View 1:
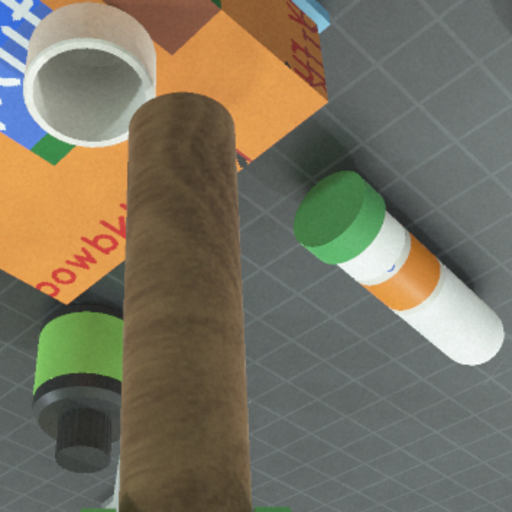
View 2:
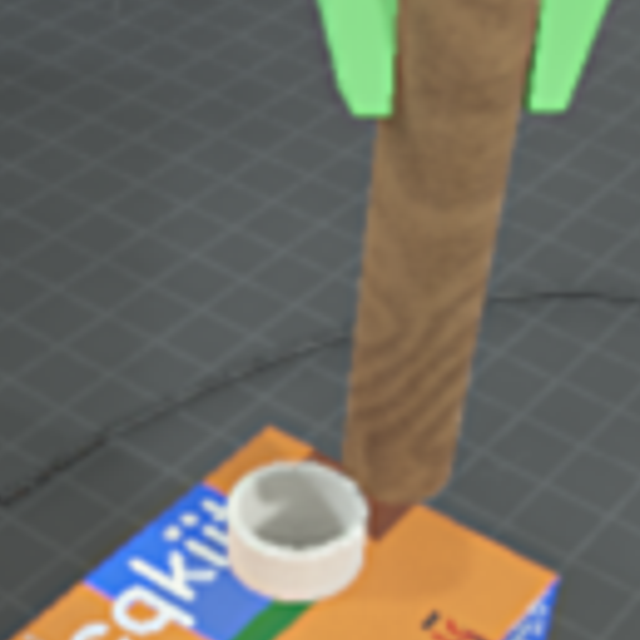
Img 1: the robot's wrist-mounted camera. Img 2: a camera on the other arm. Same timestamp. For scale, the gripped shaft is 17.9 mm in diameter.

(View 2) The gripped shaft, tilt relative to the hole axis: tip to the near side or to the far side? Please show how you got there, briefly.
If it were straight, the gripped shaft would be seen about 48° from end-on
It's seen about 42° from end-on
Its rear end leans 48 - 42 = 6° to the near side, so its tip points to the far side
Answer: far side

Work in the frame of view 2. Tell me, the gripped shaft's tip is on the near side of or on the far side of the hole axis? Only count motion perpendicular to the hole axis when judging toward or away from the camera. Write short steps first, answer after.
View 2: tip at [396, 461], hole at [296, 507]
View 1: tip at [181, 131], hole at [89, 97]
Let g be the gap along the axis, d the offset away from view 2's camera, and s the offset to the right in view 2
s ≈ 15.8 mm
In view 2 it looks 8.2 mm out along the axis: 0.72 g + 0.69 d - 0.03 s = 8.2
In view 1 it looks 3.7 mm out along the axis: 0.62 g - 0.78 d + 0.02 s = 3.7
Solving: g = 9.2 mm, d = 3.0 mm
Answer: far side

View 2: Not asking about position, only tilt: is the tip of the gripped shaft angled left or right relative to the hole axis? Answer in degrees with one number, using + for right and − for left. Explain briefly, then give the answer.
Tip at [396, 461]
50 mm back along its center line: [431, 222]
If it were straight, that would be at [423, 196]
The difference has a component of 9.2 px right
At about 7.2 px/mm, that's 9.2 / 7.2 = 1.3 mm
Its rear end leans asin(1.3 / 50) = 1° that way, so its tip points left
Answer: -1
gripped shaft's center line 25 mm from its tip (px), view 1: [182, 253]
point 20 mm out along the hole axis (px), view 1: [82, 177]
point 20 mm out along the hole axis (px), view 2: [300, 415]
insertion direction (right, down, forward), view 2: [-0.03, 0.71, 0.70]
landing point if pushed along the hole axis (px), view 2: [392, 502]
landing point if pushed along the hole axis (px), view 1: [181, 96]

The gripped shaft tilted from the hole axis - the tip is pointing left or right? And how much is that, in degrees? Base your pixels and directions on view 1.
left, 1 degree

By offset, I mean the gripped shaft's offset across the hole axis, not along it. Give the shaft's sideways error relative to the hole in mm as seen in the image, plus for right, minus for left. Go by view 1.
+16.0 mm

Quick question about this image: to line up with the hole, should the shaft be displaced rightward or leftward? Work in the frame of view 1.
It should be displaced leftward.
